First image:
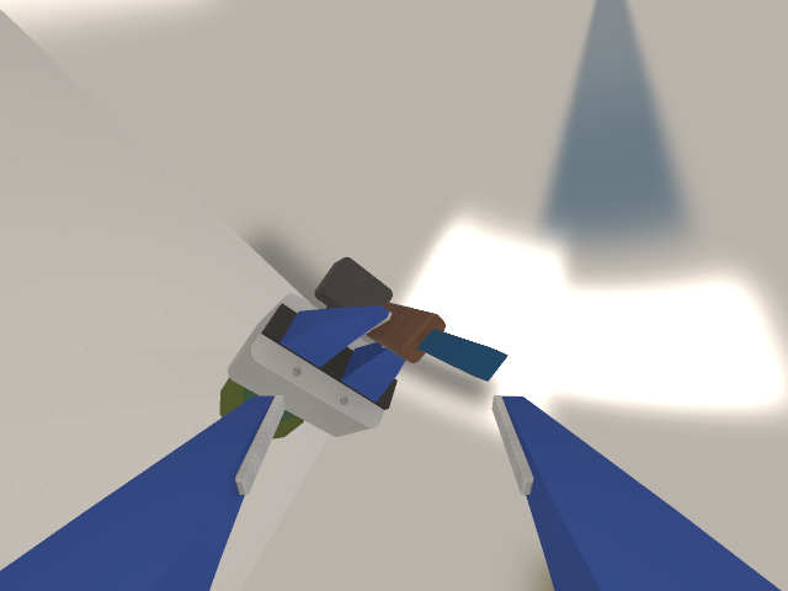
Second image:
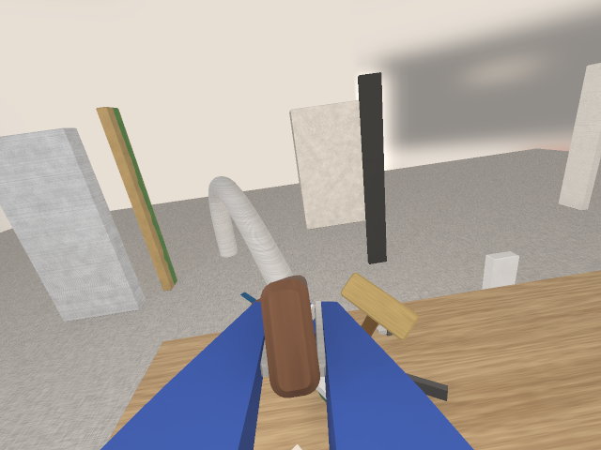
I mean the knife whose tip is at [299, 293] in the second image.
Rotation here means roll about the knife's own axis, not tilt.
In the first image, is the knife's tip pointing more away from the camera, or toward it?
Toward
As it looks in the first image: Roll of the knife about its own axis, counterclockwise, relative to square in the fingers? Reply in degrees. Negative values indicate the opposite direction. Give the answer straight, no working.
-8
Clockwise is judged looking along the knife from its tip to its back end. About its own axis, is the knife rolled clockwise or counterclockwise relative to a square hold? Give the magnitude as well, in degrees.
Clockwise, 8°
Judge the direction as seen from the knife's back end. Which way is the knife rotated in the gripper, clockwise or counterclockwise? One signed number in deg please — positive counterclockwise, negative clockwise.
+8
